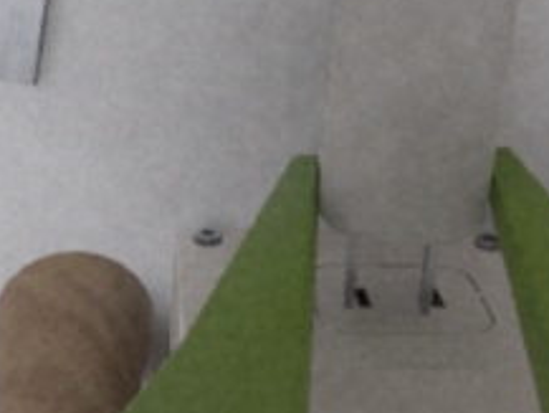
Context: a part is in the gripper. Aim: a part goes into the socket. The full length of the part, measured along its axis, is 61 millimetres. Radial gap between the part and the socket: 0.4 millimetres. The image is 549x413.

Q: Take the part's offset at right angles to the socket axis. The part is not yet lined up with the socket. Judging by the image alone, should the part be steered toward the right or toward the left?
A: Toward the right
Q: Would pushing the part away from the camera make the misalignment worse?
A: No
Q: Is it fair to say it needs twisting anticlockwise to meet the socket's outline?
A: Yes
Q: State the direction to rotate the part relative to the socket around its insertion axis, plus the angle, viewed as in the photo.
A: counterclockwise, 9°
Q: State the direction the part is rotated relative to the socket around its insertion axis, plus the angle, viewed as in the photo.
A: clockwise, 9°
